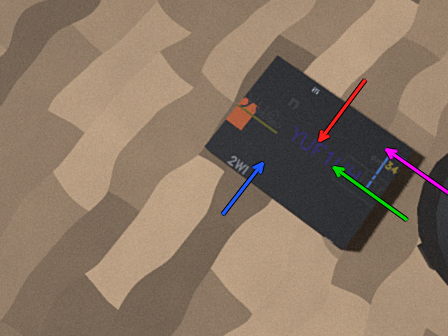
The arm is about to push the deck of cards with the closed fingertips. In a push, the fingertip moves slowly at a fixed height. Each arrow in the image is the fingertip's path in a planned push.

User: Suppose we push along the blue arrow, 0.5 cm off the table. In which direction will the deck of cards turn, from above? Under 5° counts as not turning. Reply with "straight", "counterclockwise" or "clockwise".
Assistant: clockwise
